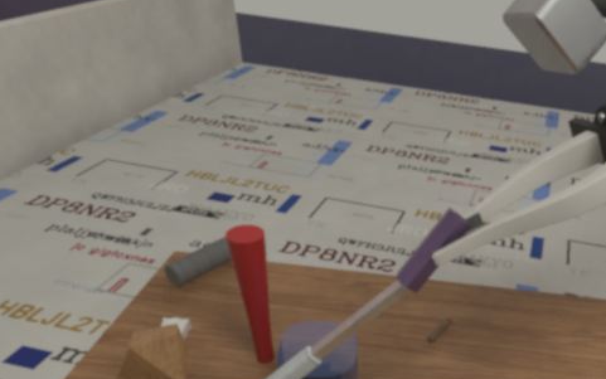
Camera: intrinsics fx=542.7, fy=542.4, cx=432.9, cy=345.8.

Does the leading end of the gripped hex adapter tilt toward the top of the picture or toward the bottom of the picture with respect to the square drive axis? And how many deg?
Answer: Down, 12.4 degrees
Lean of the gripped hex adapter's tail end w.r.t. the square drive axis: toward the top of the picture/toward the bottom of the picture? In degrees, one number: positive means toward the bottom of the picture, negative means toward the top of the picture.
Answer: -12.4
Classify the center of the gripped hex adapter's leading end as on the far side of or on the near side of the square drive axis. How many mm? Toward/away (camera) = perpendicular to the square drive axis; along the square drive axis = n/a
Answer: Hard to tell from this view: somewhere between 9.0 mm to the near side and 6.0 mm to the far side. I'd look again from closer, or from another side.
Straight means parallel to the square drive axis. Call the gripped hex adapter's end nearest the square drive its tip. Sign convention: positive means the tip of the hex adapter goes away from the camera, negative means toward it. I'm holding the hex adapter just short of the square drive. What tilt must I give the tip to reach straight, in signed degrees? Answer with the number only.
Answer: -4.2
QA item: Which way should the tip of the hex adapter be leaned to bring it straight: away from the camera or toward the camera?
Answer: The tip should be leaned 4.2° toward the camera.
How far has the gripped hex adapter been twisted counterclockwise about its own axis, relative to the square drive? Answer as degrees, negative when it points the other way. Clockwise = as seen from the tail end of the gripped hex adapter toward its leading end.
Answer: -22.8
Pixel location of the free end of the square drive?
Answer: [402, 285]
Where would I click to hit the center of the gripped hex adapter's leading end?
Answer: [406, 283]
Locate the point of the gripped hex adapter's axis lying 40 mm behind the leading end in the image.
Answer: [454, 224]
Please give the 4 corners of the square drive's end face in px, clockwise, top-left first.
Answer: [397, 279], [404, 286], [407, 292], [400, 285]
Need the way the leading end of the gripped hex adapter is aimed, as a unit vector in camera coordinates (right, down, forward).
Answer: [-0.63, 0.72, 0.30]
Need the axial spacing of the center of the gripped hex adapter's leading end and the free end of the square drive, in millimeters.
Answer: 2.4 mm
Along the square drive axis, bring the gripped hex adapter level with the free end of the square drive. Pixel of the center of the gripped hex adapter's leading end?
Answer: [402, 286]
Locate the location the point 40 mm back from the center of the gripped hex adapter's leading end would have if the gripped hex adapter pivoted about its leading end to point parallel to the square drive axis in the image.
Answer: [466, 236]
